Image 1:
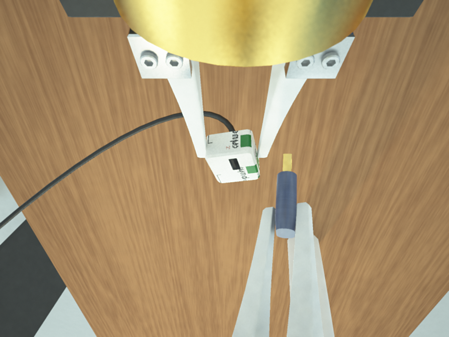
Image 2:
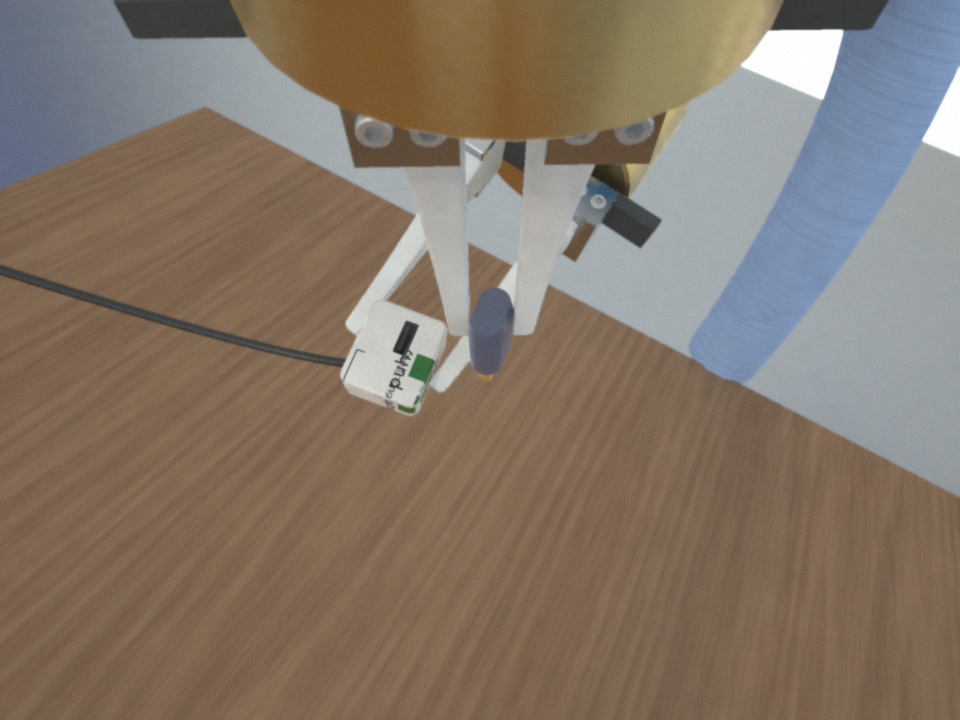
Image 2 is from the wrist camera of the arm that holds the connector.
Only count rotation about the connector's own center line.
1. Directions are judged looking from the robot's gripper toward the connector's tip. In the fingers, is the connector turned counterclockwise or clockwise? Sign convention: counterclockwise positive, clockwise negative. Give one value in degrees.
-23

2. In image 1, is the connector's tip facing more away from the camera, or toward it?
Away
